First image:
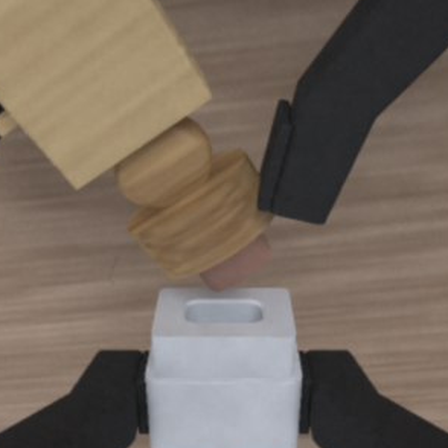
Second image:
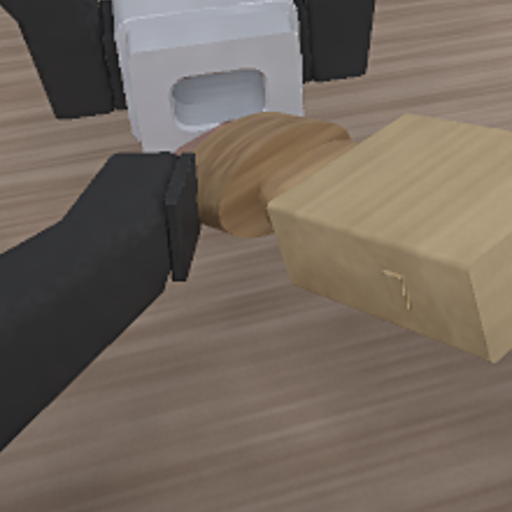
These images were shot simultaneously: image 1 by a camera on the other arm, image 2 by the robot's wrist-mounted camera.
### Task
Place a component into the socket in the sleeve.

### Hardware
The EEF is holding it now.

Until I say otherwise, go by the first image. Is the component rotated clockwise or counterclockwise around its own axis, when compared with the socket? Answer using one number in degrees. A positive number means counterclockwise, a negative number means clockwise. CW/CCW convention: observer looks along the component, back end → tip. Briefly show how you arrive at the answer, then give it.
Across its tip, its midline runs from (211, 283) to (269, 248)
Matched to the socket, that would run from (210, 281) to (270, 251)
So it's rolled about 7° counterclockwise
Final answer: 7
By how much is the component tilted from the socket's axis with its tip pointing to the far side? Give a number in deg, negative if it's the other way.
17
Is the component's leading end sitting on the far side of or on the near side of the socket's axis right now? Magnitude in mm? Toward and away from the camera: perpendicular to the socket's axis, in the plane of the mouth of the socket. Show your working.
The first image: tip at (240, 266), socket at (223, 310)
The second image: tip at (209, 157), socket at (220, 100)
Let g be the gap along the axis, d the offset away from the first image's camera, and s the offset to the right in the first image
s ≈ 2.9 mm
In the first image it looks 8.0 mm out along the axis: 0.89 g + 0.46 d - 0.01 s = 8.0
In the second image it looks 7.7 mm out along the axis: 0.5 g + 0.86 d - 0.09 s = 7.7
Solving: g = 6.1 mm, d = 5.7 mm
Final answer: 5.7 mm to the far side
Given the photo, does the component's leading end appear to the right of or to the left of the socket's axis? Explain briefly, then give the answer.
Tip at (240, 266), socket at (223, 310)
Gap along the axis ≈ 6.1 mm
Pushed straight in, it lands at (239, 296)
Its miss has a component of 15.7 px right
Scale that way ≈ 5.49 px/mm
Offset = 15.7 / 5.49 = 2.9 mm
Final answer: right
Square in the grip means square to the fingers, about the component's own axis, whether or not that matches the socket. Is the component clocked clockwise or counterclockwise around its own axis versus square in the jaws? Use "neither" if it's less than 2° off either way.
counterclockwise
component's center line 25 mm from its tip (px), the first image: (162, 160)
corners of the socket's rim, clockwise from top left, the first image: (187, 300), (260, 300), (262, 321), (184, 321)
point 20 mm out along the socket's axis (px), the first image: (223, 201)
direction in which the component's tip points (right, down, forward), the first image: [0.51, 0.58, 0.64]
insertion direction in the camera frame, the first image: [0.00, 0.85, 0.52]
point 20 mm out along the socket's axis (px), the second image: (238, 174)
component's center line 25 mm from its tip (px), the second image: (320, 187)
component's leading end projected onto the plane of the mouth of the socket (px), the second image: (204, 135)
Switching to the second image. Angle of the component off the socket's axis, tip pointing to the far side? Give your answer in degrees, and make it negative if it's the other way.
14
